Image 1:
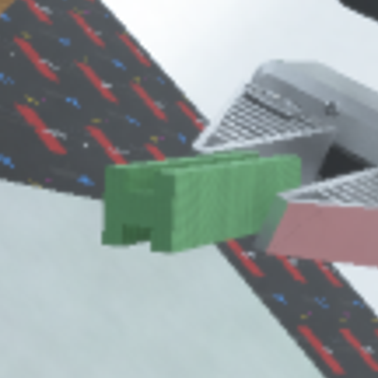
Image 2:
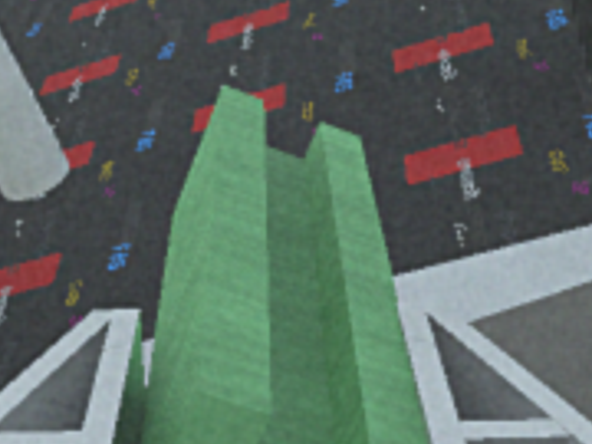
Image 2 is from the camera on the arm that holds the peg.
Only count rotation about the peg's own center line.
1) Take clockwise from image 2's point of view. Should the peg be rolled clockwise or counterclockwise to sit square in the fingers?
Counterclockwise
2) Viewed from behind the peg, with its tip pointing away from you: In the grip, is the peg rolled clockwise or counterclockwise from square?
Clockwise
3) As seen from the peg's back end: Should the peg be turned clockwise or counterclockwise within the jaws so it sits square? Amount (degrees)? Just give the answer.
Counterclockwise, 23°
